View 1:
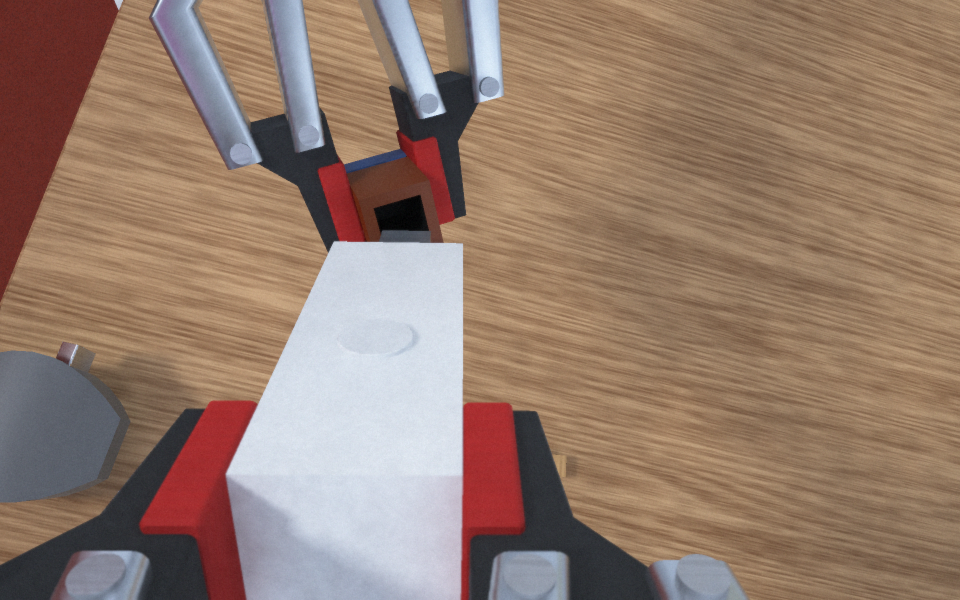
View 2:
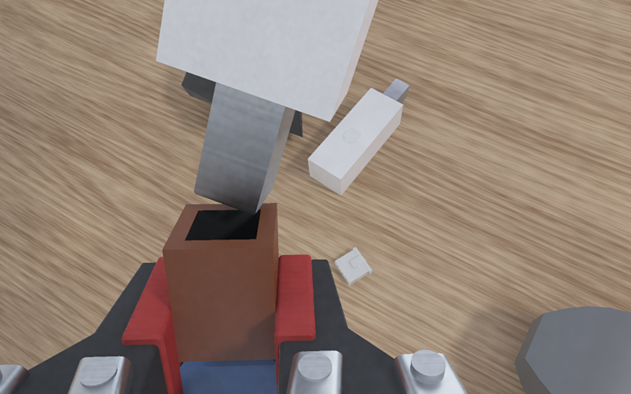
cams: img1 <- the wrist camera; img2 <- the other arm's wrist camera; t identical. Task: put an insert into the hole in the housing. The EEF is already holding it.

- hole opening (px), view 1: [402, 223]
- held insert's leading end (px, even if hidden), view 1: [407, 252]
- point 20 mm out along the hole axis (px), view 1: [424, 255]
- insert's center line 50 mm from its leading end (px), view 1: [385, 365]
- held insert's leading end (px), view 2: [234, 192]
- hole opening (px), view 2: [225, 223]
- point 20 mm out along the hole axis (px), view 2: [215, 103]
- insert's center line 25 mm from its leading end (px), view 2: [270, 50]
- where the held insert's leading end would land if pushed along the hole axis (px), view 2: [236, 209]
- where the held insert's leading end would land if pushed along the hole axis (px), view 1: [404, 247]
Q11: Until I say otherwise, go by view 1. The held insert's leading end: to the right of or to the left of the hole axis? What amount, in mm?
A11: 0.0 mm
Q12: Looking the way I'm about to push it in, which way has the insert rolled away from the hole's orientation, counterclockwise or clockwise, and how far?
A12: Clockwise, 12°.
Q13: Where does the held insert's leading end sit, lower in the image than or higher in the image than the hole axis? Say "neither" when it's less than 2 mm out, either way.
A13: lower
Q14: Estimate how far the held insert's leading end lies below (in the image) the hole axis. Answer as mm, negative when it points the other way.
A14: 5.8
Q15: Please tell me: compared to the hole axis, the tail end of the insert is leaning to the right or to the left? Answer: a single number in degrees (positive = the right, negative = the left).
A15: -17
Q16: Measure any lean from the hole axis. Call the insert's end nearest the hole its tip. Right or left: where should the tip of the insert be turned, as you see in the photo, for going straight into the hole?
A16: left
